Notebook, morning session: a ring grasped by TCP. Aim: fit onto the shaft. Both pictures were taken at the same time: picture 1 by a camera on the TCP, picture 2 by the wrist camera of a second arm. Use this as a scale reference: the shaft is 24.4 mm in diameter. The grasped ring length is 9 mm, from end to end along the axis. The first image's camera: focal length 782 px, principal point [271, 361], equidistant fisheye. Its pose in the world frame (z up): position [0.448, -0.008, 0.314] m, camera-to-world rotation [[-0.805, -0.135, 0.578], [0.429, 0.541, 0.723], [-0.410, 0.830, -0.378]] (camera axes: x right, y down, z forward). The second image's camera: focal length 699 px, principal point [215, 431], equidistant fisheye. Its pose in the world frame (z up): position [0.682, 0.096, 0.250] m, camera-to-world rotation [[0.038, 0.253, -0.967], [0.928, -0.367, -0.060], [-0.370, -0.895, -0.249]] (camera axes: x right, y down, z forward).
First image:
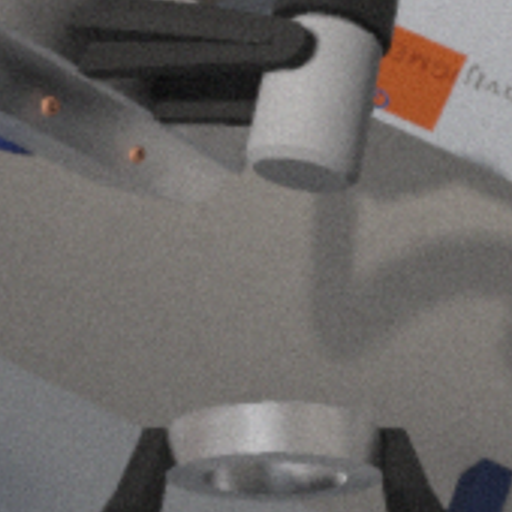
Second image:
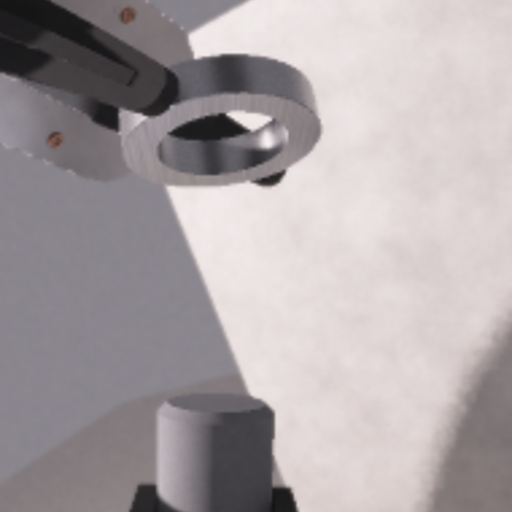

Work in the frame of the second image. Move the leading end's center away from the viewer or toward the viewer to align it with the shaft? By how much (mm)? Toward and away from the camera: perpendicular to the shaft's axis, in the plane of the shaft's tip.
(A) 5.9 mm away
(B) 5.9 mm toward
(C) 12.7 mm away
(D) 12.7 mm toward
B

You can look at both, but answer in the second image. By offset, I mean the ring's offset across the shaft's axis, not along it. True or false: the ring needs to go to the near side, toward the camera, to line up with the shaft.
True

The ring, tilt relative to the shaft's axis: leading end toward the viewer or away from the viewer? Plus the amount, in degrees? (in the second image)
toward, 18°

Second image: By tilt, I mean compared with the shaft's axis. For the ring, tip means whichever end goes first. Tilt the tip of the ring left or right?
Left
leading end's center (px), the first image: [274, 434]
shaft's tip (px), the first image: [300, 176]
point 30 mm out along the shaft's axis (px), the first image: [271, 315]
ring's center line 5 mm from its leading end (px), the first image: [274, 459]
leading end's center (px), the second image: [223, 146]
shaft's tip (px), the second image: [216, 402]
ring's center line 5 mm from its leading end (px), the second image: [219, 125]
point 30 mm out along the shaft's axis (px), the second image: [219, 255]
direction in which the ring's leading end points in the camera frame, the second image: [0.13, 0.99, -0.08]
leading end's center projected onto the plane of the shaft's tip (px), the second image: [218, 396]
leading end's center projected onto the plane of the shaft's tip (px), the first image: [325, 176]
